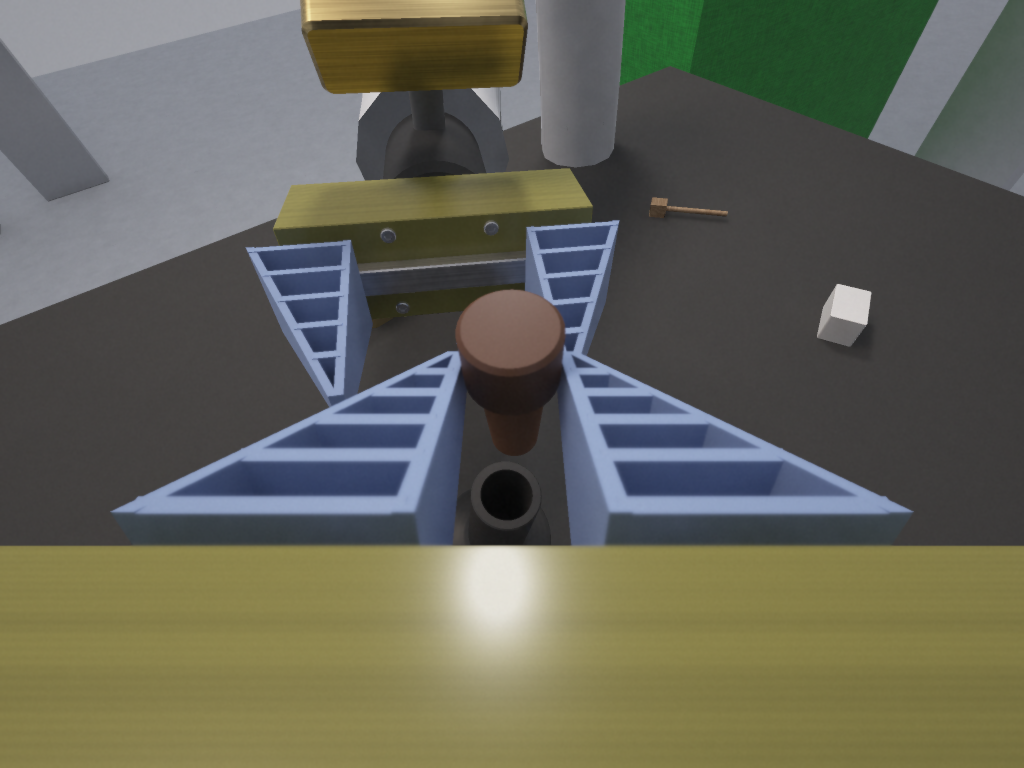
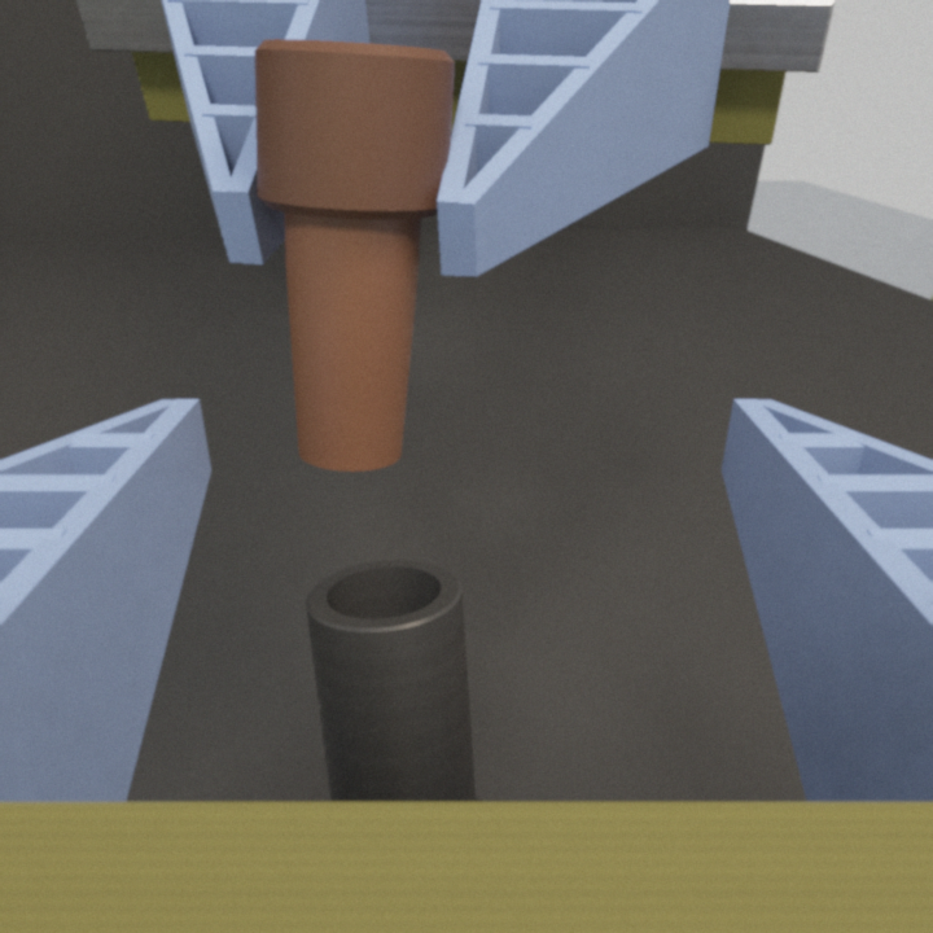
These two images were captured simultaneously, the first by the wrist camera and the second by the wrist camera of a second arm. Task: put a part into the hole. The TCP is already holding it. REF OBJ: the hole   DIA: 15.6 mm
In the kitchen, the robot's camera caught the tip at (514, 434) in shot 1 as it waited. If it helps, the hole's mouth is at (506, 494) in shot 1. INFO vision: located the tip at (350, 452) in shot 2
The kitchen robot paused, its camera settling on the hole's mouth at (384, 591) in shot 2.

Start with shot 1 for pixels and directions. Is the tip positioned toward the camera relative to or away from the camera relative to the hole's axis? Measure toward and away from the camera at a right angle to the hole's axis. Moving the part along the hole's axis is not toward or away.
away

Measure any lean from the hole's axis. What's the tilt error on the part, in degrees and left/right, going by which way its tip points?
7° right
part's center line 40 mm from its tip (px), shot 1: (510, 343)
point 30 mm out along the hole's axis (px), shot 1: (517, 453)
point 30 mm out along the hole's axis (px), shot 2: (363, 376)
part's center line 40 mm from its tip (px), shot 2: (355, 96)
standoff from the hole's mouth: 23 mm
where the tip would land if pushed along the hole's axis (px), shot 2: (367, 621)
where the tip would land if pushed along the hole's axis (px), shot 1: (507, 467)
